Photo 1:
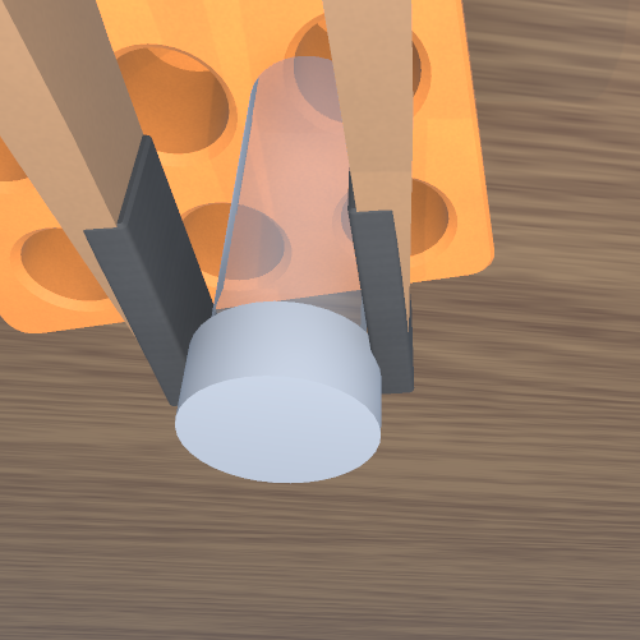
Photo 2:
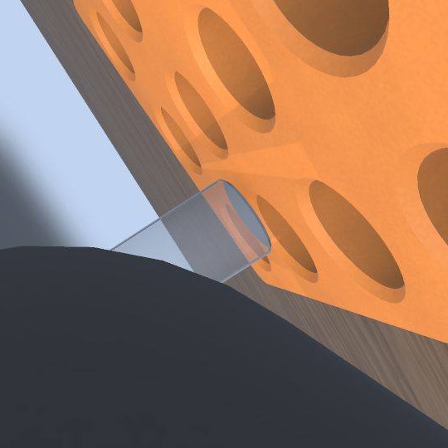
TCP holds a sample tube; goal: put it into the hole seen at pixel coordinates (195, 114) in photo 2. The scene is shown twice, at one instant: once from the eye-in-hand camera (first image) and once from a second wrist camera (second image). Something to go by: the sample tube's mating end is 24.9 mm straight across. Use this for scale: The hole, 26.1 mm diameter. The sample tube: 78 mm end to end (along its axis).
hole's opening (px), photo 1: x=164, y=109
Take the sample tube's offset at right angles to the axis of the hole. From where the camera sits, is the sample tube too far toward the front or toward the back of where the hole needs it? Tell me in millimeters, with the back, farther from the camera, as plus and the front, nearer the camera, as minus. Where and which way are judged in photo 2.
+3 mm
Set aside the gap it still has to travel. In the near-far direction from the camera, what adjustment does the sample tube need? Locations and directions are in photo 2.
Move it nearer the camera.
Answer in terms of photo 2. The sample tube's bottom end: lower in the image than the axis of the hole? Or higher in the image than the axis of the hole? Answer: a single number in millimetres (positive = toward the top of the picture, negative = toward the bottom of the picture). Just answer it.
-31
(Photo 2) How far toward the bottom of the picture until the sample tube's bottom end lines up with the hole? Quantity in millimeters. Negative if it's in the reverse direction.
-31
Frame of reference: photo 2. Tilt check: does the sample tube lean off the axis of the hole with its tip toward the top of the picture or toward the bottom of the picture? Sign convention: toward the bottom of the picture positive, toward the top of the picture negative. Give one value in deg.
1.0
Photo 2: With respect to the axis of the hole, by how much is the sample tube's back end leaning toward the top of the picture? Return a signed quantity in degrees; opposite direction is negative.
1.0
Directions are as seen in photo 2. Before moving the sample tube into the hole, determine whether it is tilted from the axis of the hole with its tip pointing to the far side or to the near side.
near side
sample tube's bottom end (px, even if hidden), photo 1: x=311, y=106
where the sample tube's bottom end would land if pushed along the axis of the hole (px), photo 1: x=312, y=97
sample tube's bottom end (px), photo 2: x=246, y=213
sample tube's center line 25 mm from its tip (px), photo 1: x=303, y=189
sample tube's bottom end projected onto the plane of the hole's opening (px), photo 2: x=256, y=207
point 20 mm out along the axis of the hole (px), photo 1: x=147, y=170
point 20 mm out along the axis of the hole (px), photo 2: x=135, y=155
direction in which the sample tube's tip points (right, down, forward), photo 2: [0.84, -0.55, -0.06]
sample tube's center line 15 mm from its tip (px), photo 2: x=201, y=242
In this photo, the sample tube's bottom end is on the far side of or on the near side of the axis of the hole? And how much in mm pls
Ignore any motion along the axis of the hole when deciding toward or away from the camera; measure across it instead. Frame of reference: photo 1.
12 mm to the near side
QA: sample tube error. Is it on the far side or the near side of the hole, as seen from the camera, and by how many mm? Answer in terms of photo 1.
Near side, 12 mm
